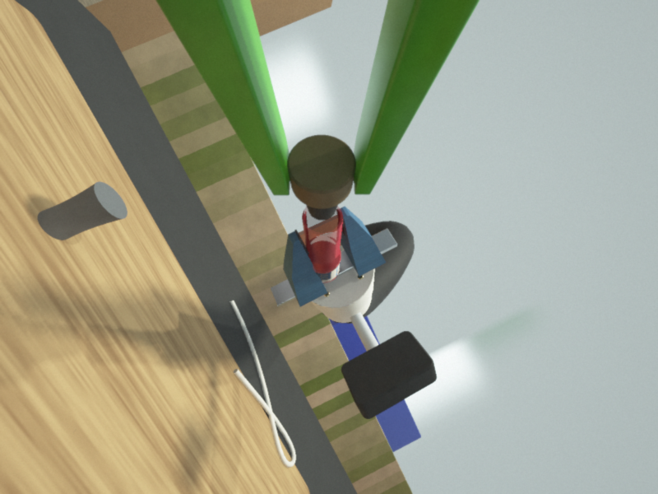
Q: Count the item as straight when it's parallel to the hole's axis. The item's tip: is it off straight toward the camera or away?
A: Away, by 7°.
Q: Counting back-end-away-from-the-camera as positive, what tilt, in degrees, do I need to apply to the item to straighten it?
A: 7 degrees
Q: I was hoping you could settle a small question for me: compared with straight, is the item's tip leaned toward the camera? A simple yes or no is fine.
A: No
